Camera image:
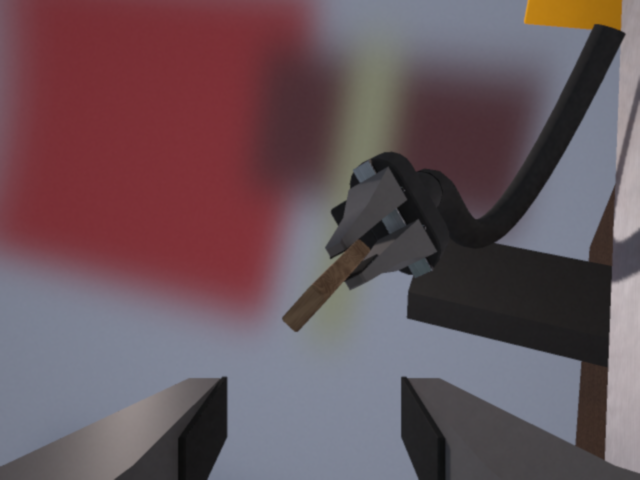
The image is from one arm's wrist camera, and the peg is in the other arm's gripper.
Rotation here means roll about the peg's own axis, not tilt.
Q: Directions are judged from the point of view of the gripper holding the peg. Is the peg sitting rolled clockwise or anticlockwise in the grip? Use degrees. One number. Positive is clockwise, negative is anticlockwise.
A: 18
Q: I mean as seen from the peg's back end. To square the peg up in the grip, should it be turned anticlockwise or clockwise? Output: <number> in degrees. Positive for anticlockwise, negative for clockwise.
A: 18
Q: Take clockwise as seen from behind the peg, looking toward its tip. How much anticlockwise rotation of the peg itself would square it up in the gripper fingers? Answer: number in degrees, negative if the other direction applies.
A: 18
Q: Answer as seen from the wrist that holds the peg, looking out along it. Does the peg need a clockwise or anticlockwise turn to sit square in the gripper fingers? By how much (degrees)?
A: 18° anticlockwise
